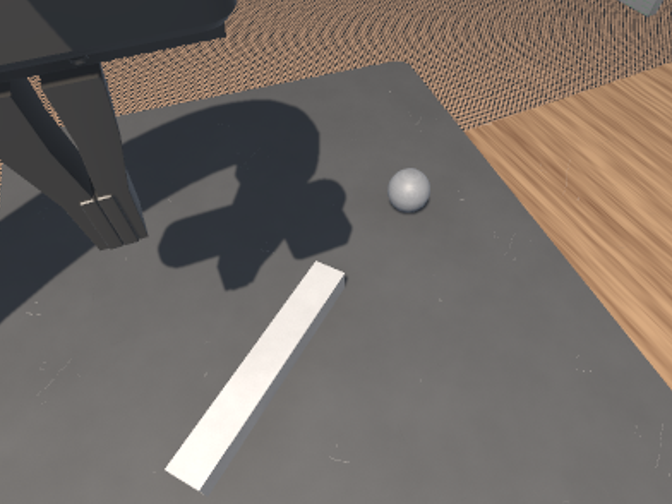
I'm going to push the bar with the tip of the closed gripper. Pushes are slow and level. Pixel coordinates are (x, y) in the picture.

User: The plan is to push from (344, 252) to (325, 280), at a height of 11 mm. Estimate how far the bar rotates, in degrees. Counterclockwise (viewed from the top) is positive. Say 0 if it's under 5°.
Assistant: 0

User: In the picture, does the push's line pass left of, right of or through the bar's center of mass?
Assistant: Through it

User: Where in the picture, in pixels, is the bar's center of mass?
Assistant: (268, 364)

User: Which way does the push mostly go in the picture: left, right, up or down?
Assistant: down
